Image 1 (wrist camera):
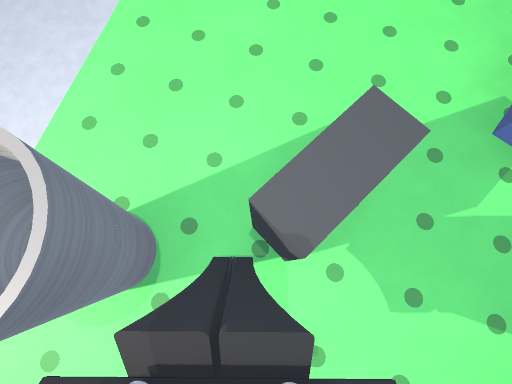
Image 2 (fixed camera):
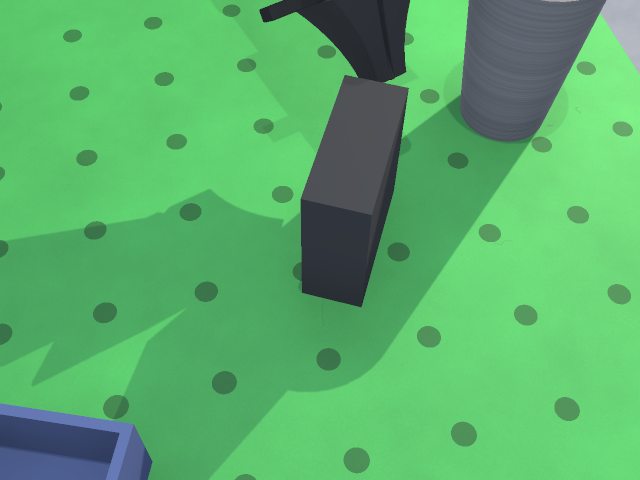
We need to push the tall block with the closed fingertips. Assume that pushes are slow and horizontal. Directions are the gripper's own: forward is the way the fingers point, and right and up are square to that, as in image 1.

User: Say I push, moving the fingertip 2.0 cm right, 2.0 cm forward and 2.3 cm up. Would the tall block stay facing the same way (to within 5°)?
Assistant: No.

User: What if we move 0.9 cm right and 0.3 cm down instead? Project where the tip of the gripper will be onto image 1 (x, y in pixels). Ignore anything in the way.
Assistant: [256, 277]

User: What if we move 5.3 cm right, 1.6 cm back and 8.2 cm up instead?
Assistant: [459, 31]

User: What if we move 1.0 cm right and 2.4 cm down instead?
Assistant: [258, 313]

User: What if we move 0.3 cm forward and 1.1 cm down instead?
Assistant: [235, 287]

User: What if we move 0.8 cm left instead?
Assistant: [213, 272]

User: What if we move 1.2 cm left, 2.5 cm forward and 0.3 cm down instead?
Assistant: [214, 240]

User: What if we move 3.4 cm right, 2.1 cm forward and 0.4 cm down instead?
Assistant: [307, 247]
